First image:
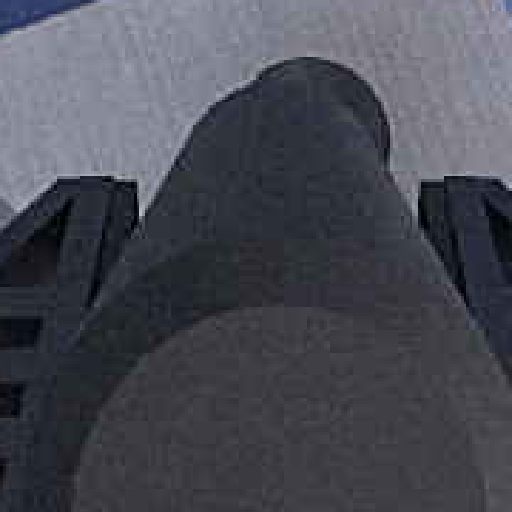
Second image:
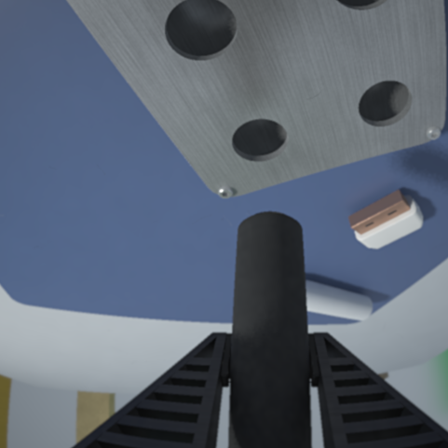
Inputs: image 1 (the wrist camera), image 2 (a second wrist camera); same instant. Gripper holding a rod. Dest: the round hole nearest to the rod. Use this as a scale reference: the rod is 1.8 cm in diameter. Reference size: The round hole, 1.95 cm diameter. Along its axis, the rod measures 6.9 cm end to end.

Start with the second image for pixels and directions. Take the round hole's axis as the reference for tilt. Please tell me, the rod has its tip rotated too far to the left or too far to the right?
Too far to the right.

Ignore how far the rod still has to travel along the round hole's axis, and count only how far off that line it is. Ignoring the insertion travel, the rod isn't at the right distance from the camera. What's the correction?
Bring it closer to the camera.

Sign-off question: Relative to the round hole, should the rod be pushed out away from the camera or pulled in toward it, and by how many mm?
In toward the camera, 1.0 mm
